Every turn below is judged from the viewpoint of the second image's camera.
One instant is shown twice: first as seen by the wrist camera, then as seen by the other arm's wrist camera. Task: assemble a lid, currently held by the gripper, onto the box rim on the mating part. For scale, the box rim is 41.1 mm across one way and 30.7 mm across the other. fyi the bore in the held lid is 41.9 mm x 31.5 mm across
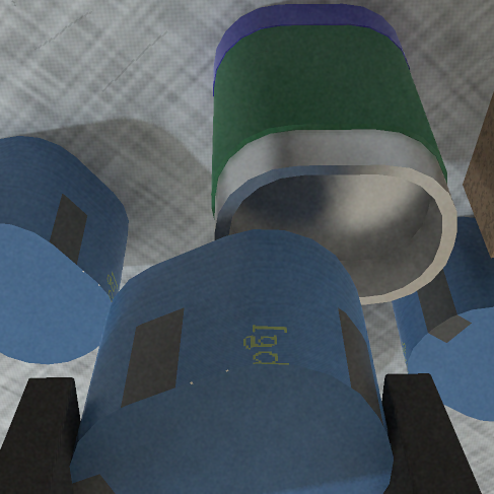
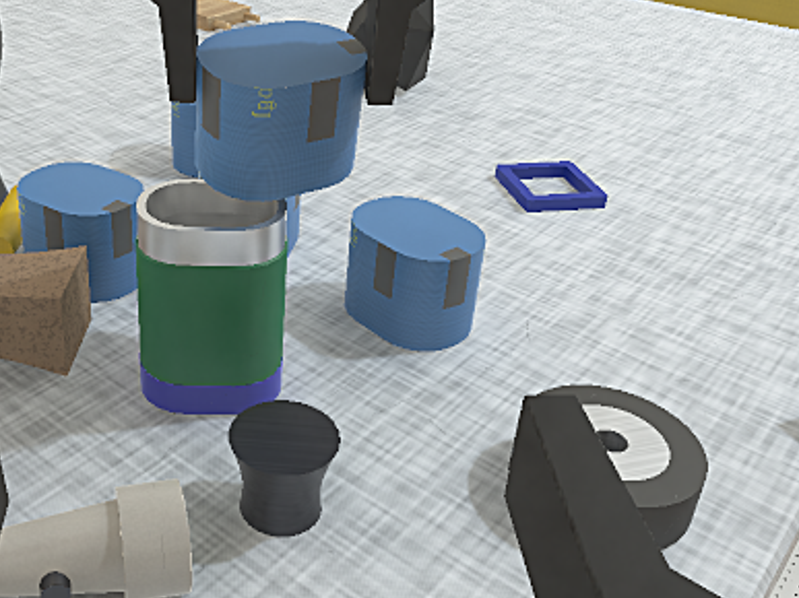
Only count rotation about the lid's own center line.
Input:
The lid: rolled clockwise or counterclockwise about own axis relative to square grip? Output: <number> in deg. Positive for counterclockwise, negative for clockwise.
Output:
+25
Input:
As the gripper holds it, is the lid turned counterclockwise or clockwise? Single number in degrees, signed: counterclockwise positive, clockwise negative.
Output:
+25
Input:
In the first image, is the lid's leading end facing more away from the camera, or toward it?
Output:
Away
